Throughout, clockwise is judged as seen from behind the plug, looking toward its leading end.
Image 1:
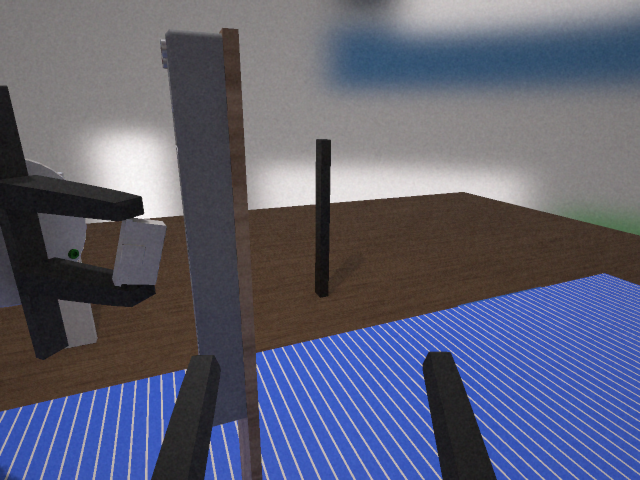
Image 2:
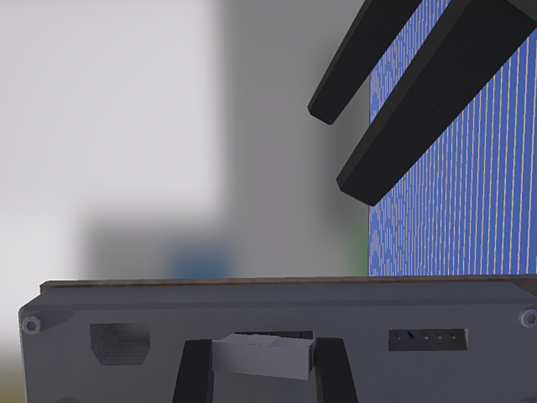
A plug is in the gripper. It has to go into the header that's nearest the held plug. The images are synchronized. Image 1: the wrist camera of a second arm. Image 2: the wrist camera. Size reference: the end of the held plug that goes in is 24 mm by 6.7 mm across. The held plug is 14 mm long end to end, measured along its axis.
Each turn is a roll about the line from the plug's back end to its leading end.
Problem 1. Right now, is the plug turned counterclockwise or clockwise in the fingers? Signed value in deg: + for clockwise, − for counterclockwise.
2
